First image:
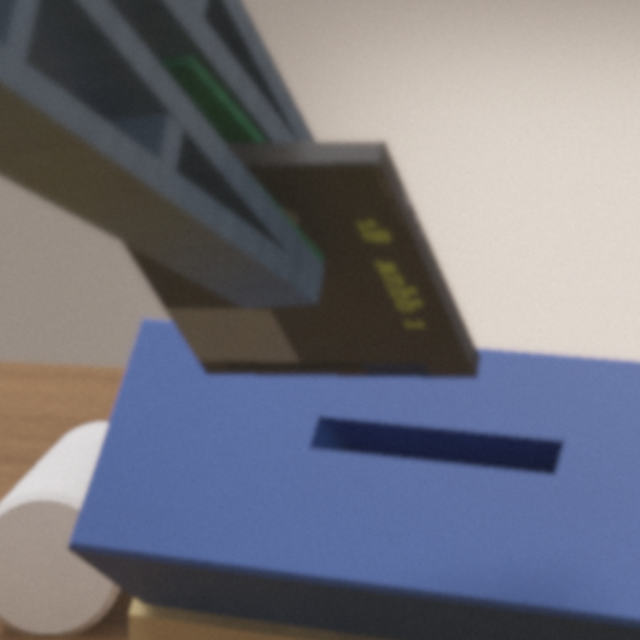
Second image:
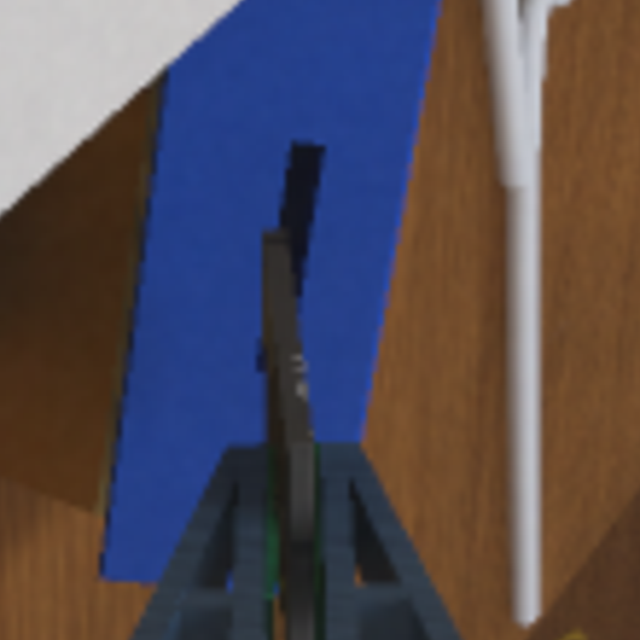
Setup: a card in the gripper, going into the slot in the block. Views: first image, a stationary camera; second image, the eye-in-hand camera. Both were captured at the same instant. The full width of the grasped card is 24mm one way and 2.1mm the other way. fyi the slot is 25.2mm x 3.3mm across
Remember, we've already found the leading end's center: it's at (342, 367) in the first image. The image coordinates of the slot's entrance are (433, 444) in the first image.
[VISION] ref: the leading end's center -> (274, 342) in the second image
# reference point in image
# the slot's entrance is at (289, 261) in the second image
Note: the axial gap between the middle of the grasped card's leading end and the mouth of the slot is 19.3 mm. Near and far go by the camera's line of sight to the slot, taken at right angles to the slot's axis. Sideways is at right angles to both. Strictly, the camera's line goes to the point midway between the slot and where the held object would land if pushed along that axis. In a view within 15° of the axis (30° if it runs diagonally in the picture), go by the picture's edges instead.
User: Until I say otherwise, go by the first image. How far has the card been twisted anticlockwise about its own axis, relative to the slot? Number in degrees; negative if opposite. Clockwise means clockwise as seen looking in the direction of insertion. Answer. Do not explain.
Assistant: +9
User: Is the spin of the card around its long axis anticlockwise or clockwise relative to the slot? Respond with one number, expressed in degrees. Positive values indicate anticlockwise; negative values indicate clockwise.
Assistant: +9
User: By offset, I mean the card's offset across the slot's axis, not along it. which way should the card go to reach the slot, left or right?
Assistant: right
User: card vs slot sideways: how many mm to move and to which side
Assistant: 1.1 mm, right
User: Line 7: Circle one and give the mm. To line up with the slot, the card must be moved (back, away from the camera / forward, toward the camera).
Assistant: Back, away from the camera, 0.8 mm
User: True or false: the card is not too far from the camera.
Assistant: True
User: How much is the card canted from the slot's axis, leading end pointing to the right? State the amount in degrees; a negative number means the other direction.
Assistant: -9
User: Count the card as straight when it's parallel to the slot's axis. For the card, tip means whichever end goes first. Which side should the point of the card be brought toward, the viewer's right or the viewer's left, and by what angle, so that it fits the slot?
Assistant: The viewer's right, 9°
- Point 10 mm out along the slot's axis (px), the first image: (390, 398)
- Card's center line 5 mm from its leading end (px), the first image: (326, 337)
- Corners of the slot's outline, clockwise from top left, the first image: (318, 415), (564, 440), (555, 475), (308, 448)
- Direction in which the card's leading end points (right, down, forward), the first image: [0.24, 0.44, 0.86]
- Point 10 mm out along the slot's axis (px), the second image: (289, 302)
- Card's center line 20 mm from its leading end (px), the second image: (290, 475)
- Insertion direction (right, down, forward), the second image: [-0.19, -0.41, 0.90]
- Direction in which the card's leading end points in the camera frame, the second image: [-0.24, -0.53, 0.81]
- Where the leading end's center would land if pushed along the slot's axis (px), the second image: (275, 259)
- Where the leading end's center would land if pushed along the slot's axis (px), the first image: (430, 458)
